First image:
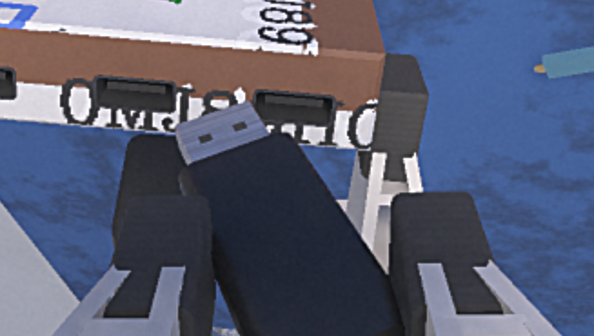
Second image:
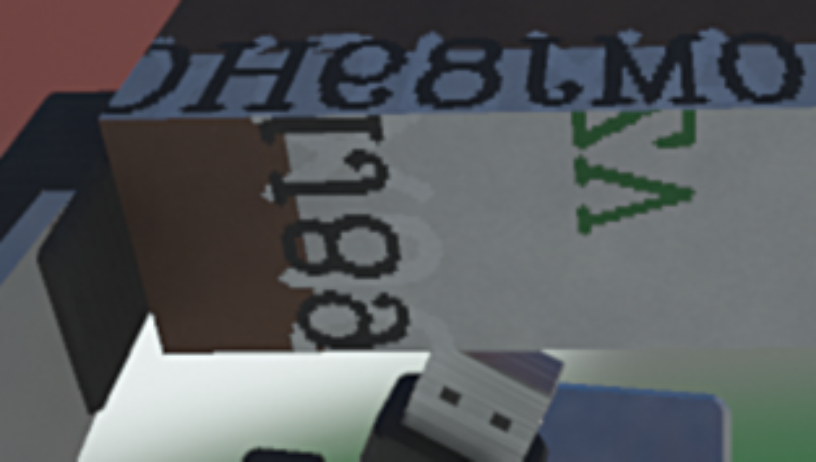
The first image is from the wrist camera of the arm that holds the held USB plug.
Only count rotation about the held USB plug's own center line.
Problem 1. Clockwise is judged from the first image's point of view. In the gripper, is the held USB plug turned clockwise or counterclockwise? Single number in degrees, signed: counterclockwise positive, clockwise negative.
7
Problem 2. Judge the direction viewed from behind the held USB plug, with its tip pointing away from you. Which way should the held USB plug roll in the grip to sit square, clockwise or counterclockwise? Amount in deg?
clockwise, 7°
